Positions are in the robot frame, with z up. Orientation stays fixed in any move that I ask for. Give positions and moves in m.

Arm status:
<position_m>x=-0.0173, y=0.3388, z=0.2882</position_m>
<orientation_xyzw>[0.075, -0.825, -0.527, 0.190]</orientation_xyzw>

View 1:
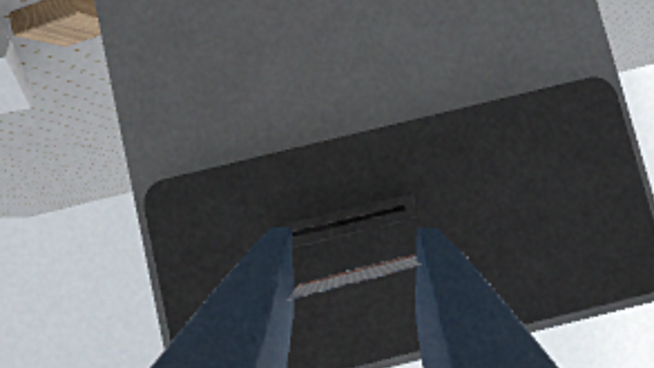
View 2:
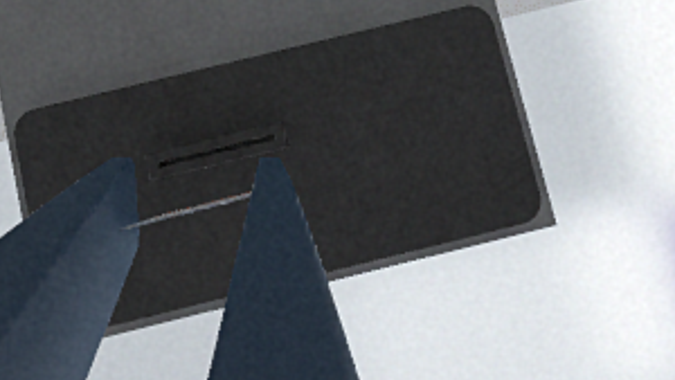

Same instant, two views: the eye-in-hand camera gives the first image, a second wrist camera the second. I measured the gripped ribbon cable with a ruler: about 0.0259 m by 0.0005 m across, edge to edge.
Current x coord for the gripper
-0.0173
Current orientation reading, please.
[0.075, -0.825, -0.527, 0.190]
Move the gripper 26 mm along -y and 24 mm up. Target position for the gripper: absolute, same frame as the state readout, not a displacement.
x=-0.0173, y=0.3128, z=0.3122
